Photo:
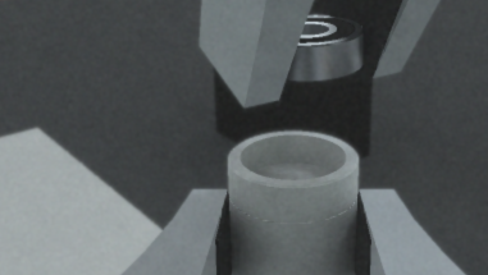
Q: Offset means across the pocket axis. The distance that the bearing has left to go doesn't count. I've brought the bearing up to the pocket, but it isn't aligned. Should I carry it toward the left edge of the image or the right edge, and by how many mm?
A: The left edge, 2.9 mm
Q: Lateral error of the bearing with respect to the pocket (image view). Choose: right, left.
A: Right
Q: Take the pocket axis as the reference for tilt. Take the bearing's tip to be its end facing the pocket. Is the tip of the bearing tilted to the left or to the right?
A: The tip is tilted to the right.
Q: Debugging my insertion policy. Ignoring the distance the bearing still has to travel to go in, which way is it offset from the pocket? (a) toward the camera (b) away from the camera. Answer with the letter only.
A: b
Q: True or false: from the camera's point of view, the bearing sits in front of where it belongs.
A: False
